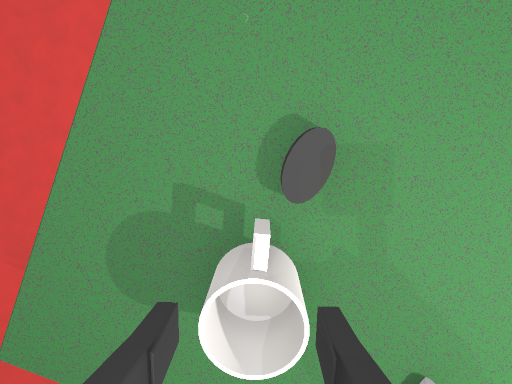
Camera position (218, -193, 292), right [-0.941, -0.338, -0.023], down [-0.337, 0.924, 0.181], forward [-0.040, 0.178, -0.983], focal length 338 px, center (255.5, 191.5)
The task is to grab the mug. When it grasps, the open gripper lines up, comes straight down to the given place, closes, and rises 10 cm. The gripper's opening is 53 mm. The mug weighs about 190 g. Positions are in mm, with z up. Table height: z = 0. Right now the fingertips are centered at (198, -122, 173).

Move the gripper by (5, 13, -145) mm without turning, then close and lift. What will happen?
It's held firmly, and lifts cleanly.

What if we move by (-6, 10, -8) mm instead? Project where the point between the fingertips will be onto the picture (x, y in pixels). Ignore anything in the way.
(253, 338)

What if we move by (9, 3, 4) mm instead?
(221, 329)

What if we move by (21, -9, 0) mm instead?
(201, 286)

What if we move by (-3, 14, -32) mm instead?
(247, 313)

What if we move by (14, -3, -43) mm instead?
(228, 261)

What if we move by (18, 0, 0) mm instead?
(202, 308)

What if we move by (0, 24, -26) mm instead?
(233, 335)

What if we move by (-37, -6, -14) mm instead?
(335, 320)
